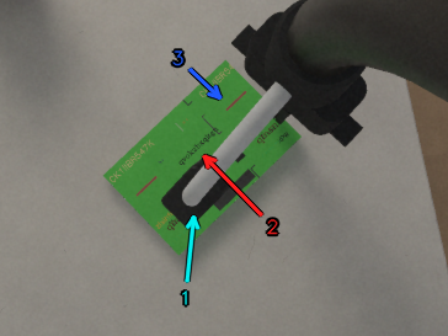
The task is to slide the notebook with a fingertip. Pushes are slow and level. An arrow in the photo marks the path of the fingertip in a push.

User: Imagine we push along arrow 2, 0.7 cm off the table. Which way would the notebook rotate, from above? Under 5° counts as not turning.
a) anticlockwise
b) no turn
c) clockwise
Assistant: b
